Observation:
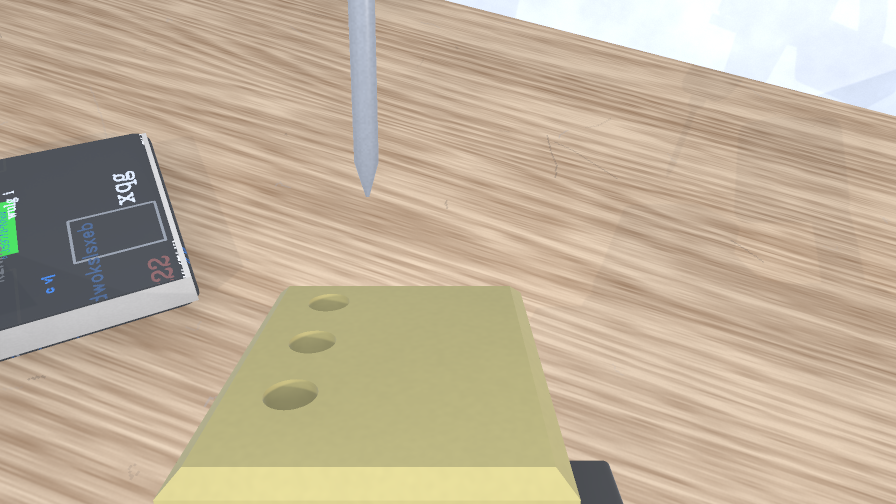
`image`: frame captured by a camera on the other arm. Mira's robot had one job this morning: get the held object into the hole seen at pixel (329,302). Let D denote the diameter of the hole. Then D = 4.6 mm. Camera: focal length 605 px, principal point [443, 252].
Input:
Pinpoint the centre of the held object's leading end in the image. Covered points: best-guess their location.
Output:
[367, 196]
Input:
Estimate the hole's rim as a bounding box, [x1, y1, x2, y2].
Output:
[308, 294, 349, 311]
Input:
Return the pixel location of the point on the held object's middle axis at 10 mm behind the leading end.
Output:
[364, 105]
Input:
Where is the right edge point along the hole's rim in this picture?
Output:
[349, 300]
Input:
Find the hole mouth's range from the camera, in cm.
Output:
6.9 cm
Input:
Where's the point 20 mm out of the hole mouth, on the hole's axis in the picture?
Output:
[315, 120]
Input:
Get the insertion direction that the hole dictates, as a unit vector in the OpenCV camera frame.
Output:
[0.00, 0.94, 0.35]
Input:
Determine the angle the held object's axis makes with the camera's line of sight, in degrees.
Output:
72
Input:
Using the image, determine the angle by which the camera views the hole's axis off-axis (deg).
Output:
65
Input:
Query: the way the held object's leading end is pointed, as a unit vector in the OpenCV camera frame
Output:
[-0.02, 0.92, 0.40]
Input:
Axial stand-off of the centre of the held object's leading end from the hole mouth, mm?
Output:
11.2 mm
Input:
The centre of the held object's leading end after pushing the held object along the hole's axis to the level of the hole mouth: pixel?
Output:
[371, 288]
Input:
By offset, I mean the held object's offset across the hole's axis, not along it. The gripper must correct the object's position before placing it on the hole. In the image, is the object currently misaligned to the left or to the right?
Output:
To the right
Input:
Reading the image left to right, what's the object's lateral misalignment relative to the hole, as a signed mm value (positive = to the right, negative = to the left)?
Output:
+4.9 mm
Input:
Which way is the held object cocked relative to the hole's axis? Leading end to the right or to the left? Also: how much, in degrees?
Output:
1 degree left
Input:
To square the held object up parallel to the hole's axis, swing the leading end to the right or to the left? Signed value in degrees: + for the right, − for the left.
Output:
1
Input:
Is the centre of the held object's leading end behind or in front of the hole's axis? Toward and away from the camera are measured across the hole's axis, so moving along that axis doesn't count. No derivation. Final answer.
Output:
Behind
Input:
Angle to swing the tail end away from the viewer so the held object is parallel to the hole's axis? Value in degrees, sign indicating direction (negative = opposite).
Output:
3
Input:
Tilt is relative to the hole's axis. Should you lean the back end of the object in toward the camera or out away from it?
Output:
away
